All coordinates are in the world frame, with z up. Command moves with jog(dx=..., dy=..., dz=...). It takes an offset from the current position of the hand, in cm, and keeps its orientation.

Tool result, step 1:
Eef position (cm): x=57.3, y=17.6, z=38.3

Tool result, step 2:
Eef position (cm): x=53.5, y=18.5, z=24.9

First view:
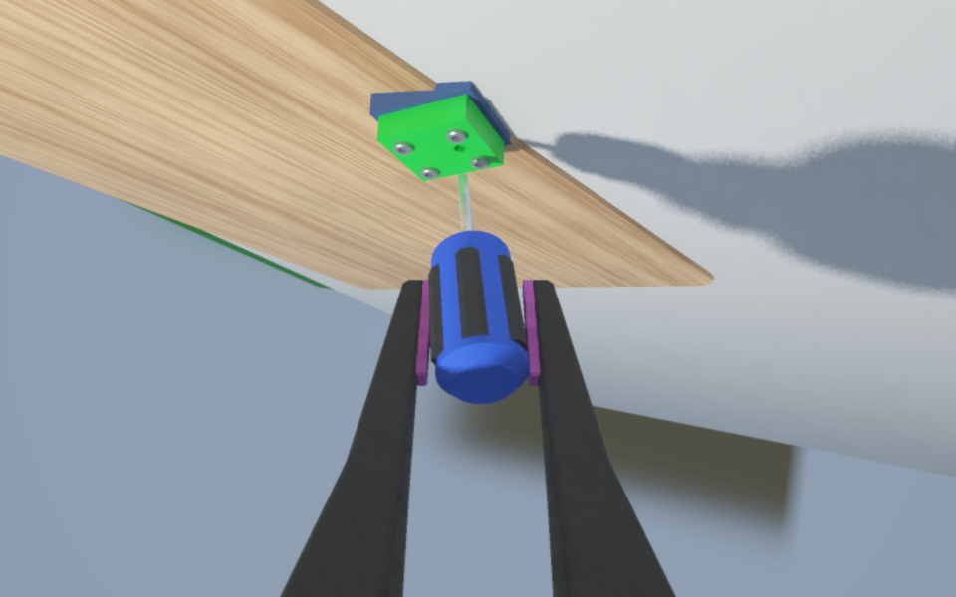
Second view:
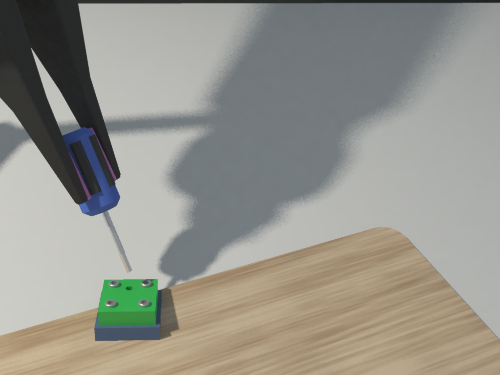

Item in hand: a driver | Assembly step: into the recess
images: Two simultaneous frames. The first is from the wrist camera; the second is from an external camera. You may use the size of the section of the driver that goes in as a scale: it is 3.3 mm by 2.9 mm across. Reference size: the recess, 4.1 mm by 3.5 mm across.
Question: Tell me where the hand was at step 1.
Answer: x=57.3, y=17.6, z=38.3
